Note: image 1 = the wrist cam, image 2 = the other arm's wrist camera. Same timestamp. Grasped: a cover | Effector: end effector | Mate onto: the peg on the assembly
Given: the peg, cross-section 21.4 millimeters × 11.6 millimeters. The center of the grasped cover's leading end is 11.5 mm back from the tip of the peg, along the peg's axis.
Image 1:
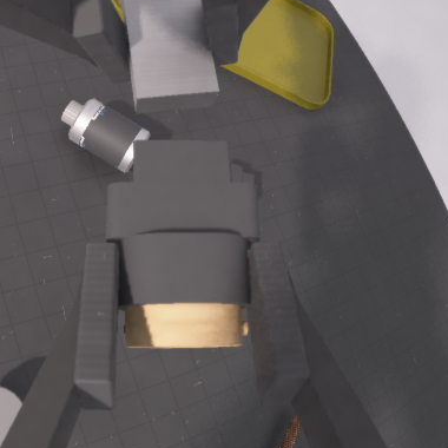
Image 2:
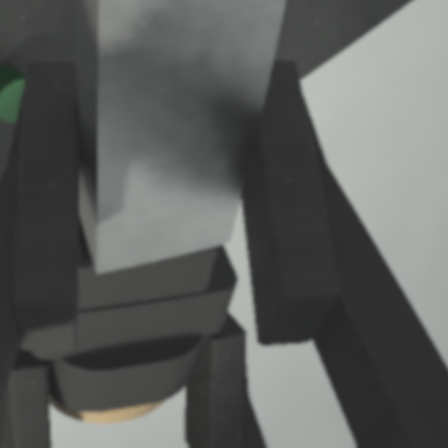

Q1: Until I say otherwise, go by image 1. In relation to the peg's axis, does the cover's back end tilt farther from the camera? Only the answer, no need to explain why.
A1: No
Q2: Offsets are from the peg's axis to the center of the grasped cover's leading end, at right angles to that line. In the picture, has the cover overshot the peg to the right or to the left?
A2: It has overshot to the left.
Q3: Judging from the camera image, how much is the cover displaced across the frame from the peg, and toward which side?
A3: 1.1 mm toward the left
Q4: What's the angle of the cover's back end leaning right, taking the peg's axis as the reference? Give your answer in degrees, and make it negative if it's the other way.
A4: -6
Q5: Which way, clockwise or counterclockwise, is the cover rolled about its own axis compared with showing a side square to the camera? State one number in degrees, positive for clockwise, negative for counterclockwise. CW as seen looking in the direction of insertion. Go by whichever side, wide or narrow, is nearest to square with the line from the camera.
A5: 5
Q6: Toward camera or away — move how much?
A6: 7.8 mm toward the camera.
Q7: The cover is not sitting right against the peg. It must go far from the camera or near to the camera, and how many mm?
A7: Near to the camera, by 7.8 mm.
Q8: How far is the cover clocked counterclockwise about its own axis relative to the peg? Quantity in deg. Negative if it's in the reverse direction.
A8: 1
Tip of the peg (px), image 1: [176, 102]
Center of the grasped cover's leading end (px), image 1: [179, 151]
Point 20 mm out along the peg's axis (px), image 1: [187, 175]
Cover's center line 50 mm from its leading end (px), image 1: [183, 337]
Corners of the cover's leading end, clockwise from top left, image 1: [133, 139], [229, 139], [220, 163], [133, 162]
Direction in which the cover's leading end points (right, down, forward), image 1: [0.01, -0.94, 0.34]
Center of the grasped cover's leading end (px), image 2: [138, 225]
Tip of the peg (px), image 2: [154, 228]
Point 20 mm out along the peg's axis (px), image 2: [147, 285]
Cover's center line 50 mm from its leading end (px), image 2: [110, 376]
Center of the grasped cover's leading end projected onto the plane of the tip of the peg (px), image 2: [141, 188]
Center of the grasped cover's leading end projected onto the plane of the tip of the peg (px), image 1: [173, 112]
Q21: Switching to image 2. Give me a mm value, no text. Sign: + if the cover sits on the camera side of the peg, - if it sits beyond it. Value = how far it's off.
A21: -7.4
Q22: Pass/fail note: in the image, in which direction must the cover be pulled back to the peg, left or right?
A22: Right
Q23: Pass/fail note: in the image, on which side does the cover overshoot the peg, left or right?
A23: Left
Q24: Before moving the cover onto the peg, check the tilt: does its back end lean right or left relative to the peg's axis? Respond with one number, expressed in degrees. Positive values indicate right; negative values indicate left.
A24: -3
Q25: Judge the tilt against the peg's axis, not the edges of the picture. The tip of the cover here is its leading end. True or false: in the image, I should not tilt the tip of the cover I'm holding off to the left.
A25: False
